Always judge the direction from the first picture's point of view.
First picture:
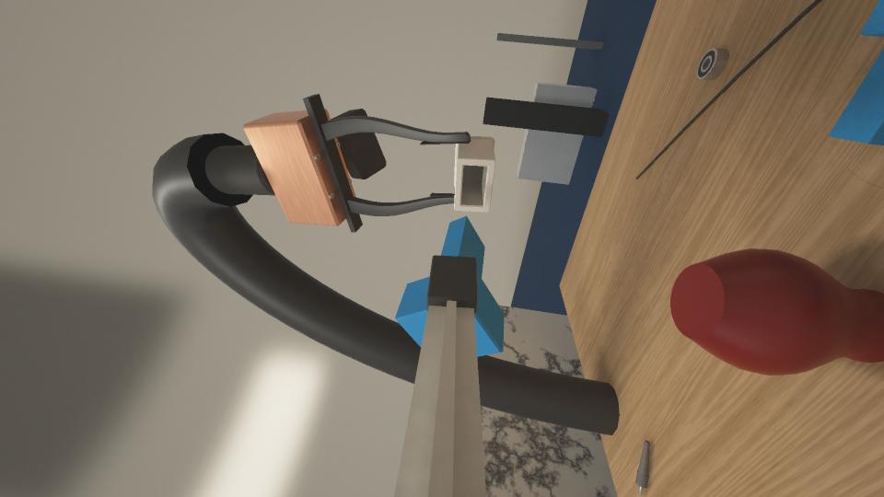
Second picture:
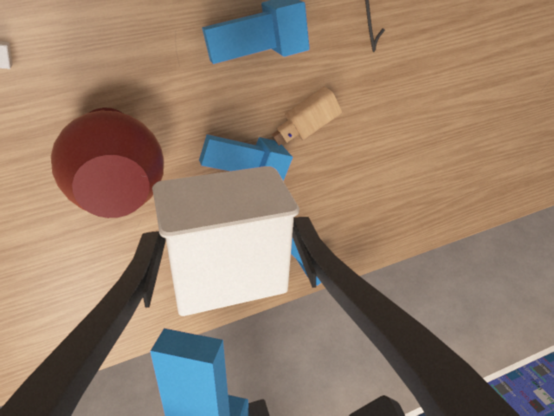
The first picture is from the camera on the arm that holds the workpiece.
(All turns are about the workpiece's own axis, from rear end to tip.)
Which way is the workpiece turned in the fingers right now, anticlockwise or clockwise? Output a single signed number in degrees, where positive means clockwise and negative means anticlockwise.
-31
